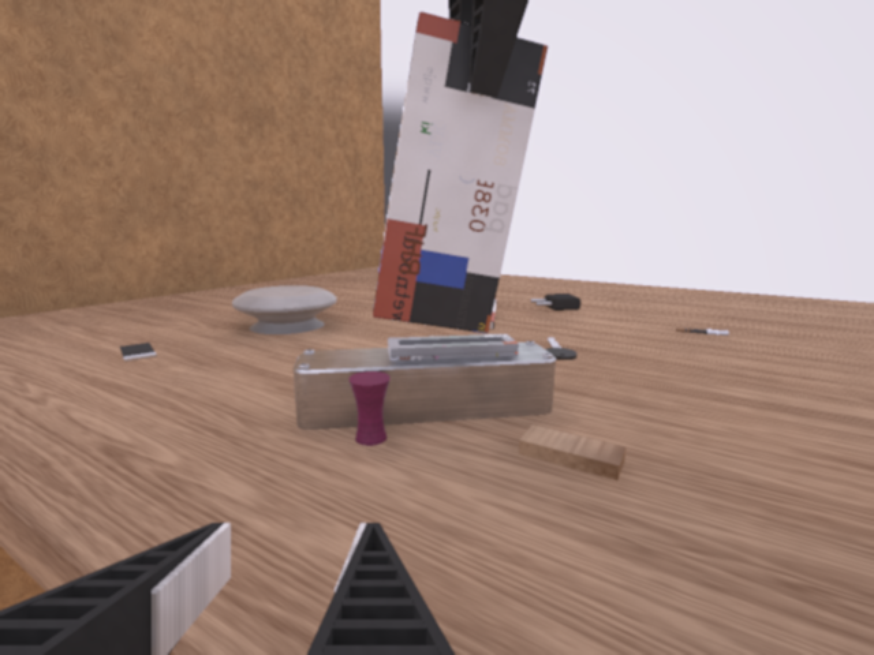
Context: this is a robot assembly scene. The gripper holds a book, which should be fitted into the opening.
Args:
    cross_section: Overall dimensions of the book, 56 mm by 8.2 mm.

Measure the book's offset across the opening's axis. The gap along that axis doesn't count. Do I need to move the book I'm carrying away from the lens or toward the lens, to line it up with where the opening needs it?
I need to move it away from the lens.

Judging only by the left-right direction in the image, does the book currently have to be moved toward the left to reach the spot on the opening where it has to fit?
No

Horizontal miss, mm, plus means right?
-11.2 mm

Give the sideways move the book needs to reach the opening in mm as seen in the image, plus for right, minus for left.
+11.2 mm

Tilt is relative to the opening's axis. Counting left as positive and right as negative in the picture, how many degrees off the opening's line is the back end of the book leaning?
-10°

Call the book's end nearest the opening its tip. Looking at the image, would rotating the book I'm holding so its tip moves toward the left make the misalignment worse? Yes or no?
Yes

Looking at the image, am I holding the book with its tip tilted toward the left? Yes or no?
Yes
